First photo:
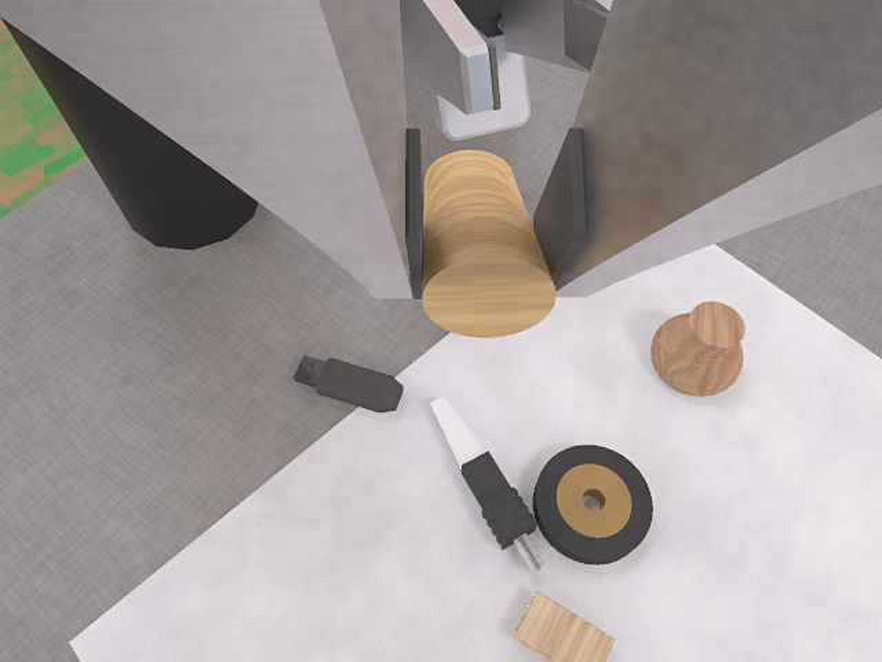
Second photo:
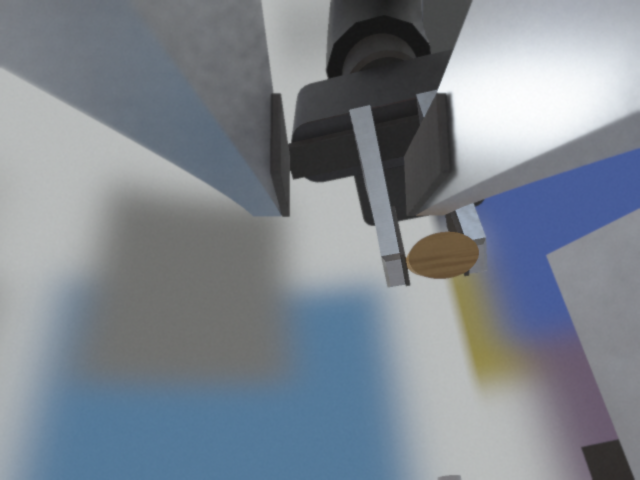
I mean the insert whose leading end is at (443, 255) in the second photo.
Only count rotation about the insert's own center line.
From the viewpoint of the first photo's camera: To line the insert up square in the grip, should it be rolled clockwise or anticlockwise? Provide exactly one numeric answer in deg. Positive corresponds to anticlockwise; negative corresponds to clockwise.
-1
